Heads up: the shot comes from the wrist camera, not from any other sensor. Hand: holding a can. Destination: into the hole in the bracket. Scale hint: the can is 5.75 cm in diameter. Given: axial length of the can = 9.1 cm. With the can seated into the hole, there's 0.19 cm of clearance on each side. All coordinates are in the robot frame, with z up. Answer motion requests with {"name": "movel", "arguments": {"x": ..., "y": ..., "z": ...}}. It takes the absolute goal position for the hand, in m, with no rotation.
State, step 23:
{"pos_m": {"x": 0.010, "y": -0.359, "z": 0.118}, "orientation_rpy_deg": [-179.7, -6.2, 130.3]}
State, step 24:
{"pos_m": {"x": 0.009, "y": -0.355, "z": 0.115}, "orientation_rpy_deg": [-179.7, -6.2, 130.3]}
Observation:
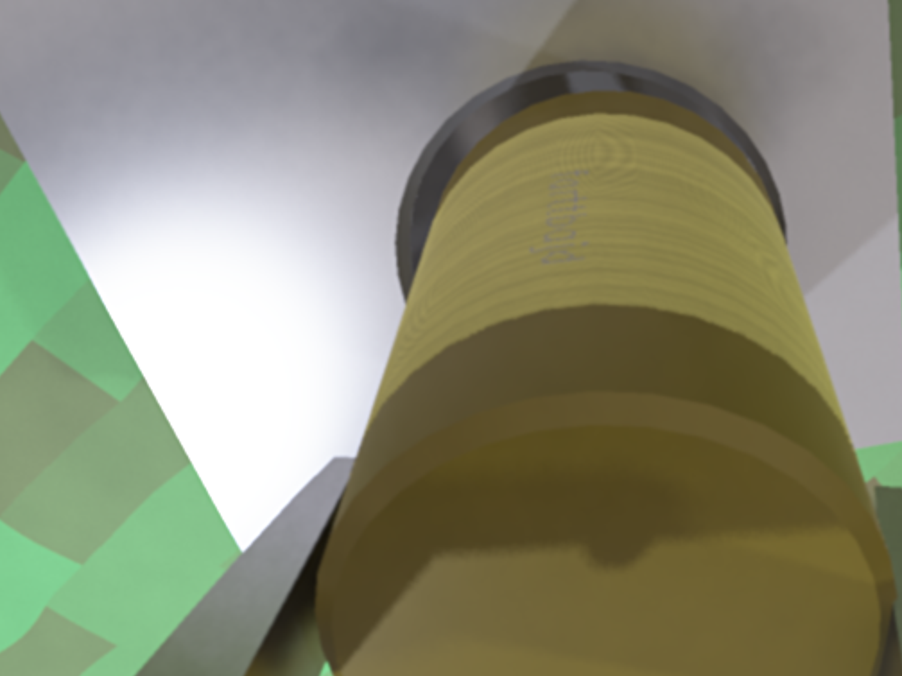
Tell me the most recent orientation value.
[-179.7, -6.2, 130.3]
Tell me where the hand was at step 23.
{"x": 0.010, "y": -0.359, "z": 0.118}
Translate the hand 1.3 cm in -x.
{"name": "movel", "arguments": {"x": -0.004, "y": -0.355, "z": 0.115}}
